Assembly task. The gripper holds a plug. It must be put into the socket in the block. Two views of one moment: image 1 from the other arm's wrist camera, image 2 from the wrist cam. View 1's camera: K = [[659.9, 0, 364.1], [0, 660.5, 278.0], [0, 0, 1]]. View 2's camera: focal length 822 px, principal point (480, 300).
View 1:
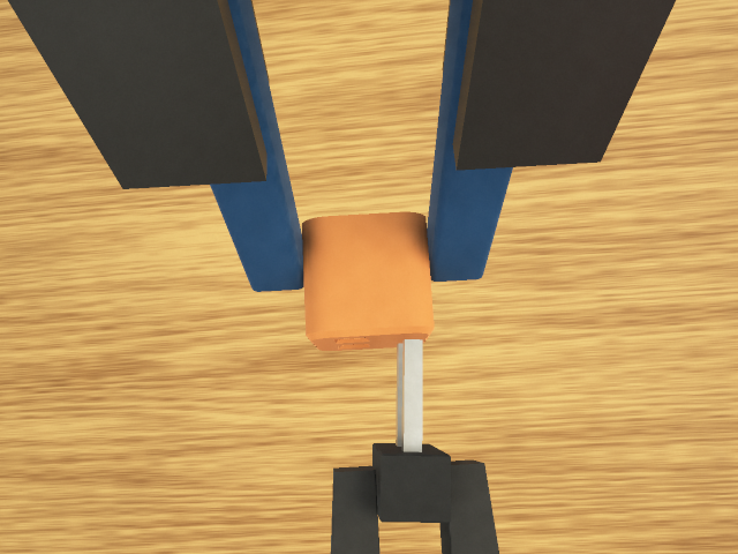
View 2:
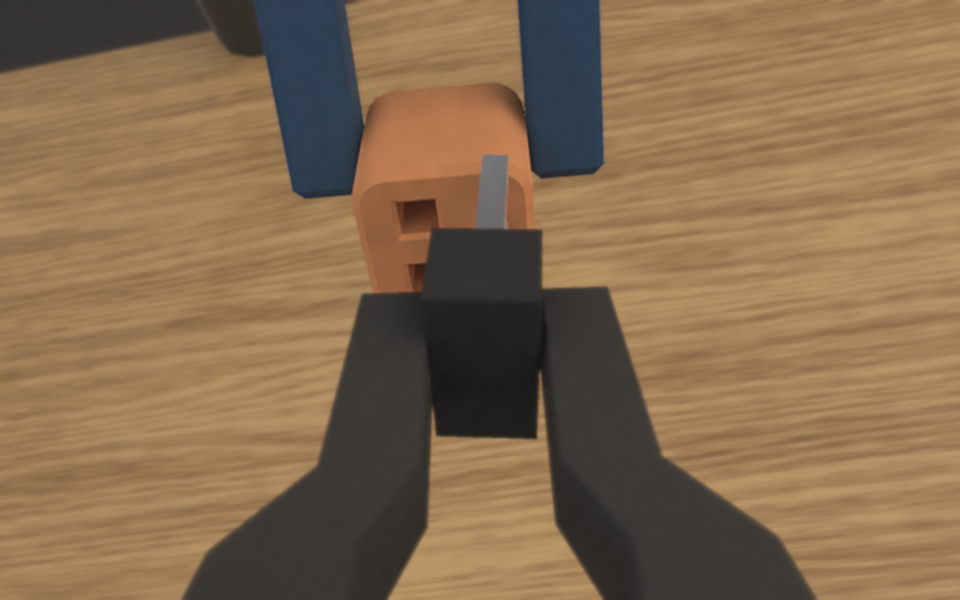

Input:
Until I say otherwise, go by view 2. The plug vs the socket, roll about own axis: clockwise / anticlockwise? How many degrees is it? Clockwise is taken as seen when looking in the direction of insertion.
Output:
Clockwise, 3.8°

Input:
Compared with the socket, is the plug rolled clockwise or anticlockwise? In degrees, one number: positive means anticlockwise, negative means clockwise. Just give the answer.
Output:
-3.8

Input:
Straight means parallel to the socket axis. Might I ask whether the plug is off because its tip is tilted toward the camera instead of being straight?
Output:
Yes

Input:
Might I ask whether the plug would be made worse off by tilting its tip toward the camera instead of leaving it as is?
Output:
Yes

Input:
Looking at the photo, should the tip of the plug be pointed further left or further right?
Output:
It should be pointed further left.

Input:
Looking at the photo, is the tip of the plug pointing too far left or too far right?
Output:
It's pointing too far right.

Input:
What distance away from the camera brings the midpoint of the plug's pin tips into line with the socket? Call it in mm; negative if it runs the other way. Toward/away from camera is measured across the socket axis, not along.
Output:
10.8

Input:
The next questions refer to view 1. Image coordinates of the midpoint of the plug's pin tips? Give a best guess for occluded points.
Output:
(409, 342)

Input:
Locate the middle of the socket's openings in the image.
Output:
(352, 343)

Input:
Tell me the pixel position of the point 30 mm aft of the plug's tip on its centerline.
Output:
(407, 490)

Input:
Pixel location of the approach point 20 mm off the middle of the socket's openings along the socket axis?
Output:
(357, 435)

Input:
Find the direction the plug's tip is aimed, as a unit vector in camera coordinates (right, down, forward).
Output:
[0.02, -0.99, 0.17]

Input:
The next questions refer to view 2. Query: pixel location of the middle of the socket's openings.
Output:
(423, 250)

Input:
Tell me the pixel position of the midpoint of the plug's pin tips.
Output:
(496, 199)

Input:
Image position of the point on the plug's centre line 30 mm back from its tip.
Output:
(485, 351)

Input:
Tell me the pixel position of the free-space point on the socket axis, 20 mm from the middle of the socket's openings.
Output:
(418, 340)

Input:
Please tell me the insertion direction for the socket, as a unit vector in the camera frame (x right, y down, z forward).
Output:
[-0.01, -0.66, 0.75]

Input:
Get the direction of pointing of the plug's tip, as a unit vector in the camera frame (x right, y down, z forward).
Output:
[0.06, -0.70, 0.71]

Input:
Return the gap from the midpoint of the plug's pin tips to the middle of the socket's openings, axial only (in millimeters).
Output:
1.4 mm

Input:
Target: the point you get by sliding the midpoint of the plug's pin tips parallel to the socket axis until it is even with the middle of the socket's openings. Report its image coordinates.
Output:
(495, 194)

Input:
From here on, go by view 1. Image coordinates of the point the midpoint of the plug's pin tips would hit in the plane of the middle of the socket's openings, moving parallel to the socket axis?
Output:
(408, 335)
